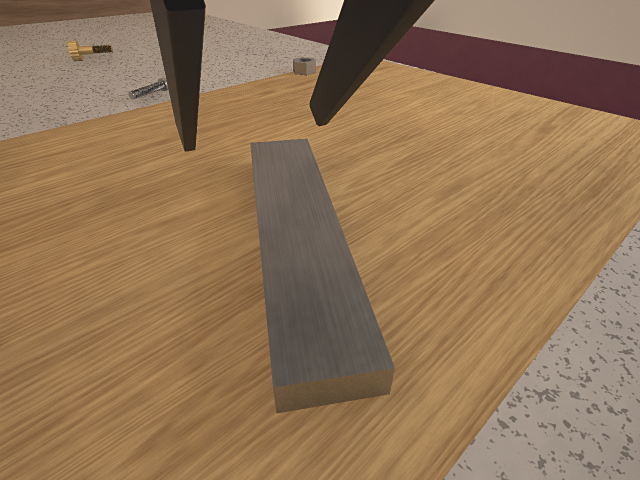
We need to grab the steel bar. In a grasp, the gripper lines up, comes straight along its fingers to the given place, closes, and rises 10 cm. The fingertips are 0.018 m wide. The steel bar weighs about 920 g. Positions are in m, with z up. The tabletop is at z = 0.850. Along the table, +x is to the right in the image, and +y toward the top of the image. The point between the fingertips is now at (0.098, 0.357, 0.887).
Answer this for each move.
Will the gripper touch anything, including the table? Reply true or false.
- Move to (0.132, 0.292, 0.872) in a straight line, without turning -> false
